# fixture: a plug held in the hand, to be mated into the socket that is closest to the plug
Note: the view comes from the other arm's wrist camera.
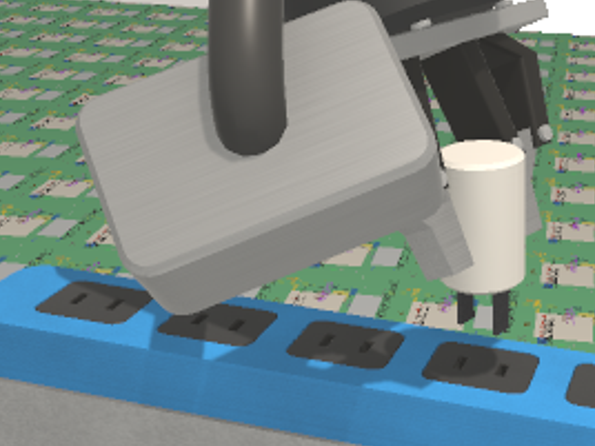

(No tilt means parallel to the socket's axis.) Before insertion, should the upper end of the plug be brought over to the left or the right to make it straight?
right
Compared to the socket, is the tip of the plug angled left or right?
Right.
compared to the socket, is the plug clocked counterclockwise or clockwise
clockwise
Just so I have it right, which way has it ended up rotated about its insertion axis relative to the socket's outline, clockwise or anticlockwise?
Clockwise
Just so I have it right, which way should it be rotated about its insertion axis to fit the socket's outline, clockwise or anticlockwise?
Anticlockwise
